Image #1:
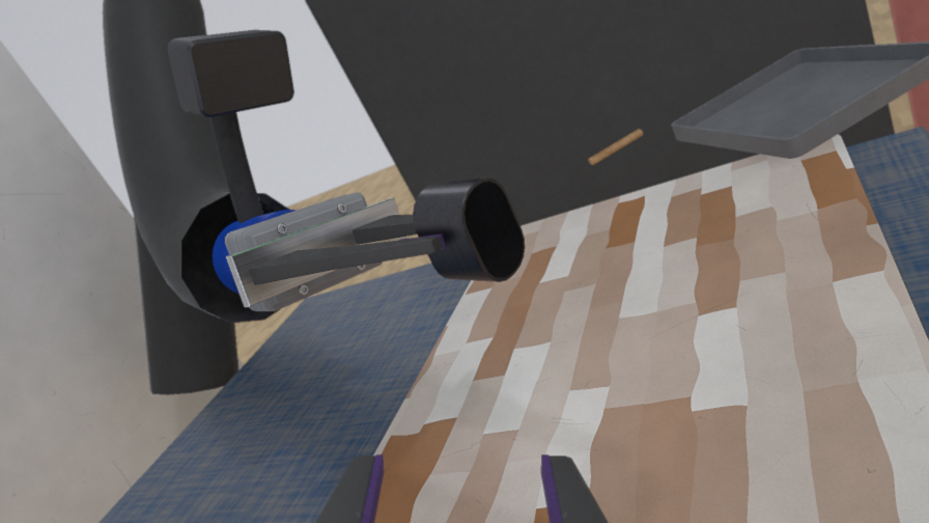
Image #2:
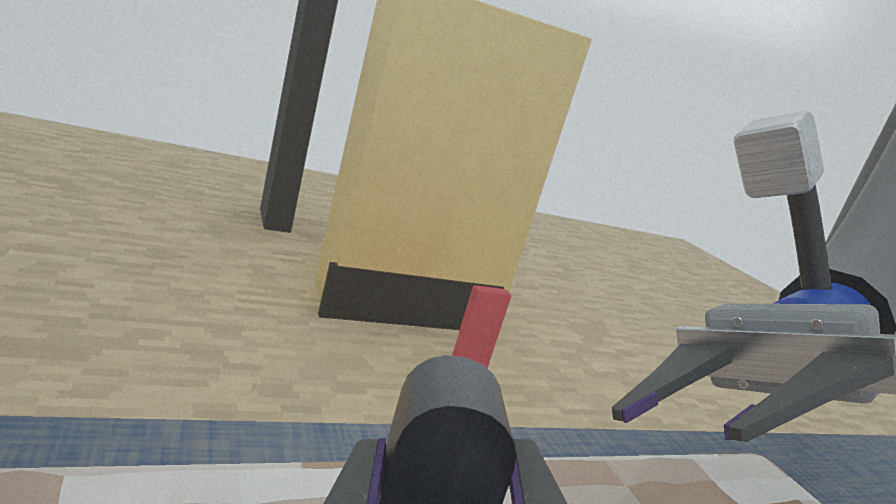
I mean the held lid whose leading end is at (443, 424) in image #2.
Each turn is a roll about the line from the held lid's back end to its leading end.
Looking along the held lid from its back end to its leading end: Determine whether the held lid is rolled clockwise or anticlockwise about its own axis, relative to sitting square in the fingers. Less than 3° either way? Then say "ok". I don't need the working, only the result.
Clockwise
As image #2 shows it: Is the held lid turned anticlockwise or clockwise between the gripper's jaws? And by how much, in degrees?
Clockwise, 15°
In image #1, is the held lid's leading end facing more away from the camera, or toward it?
Toward
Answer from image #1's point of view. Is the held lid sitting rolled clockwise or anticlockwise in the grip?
Anticlockwise
